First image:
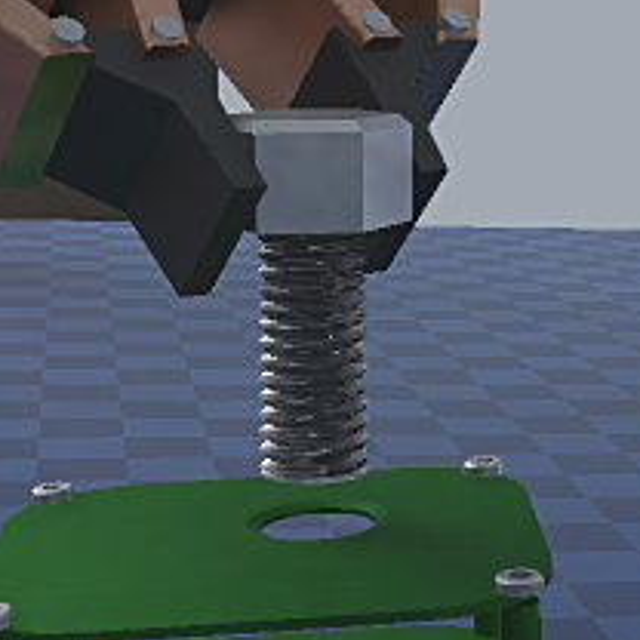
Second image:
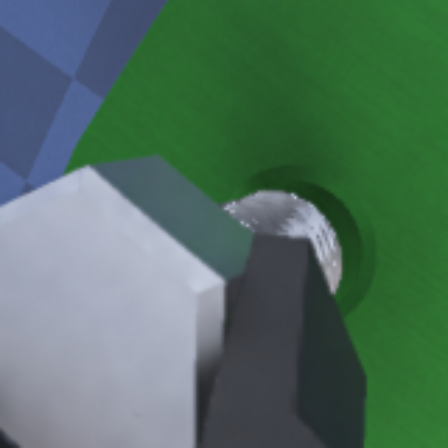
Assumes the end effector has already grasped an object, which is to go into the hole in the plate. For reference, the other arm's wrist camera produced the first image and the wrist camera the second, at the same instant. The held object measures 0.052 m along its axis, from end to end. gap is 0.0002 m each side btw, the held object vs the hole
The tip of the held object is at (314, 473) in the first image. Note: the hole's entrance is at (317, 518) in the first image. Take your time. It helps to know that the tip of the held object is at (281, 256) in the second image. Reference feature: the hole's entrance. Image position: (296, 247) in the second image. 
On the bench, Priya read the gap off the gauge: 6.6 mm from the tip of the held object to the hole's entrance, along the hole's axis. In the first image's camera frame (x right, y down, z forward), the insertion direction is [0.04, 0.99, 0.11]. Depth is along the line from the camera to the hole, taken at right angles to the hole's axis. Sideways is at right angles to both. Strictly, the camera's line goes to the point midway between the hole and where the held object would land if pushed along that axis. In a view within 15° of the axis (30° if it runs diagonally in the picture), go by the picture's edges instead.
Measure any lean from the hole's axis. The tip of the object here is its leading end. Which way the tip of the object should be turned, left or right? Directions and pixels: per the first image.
It should be turned to the right.

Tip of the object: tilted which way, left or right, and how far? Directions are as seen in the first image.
2.0° to the left

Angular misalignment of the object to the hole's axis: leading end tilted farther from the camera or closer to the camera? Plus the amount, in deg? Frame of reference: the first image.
closer, 0.3 deg

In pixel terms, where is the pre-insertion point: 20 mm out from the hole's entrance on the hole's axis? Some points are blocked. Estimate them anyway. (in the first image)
(310, 382)

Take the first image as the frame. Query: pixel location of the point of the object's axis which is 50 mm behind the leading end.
(309, 126)

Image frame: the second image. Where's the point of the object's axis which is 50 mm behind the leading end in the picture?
(81, 341)

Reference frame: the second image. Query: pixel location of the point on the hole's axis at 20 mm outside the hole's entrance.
(243, 276)

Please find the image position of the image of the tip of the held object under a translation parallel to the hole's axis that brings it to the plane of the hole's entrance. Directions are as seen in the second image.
(297, 247)

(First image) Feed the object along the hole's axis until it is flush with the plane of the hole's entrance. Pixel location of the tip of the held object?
(317, 519)
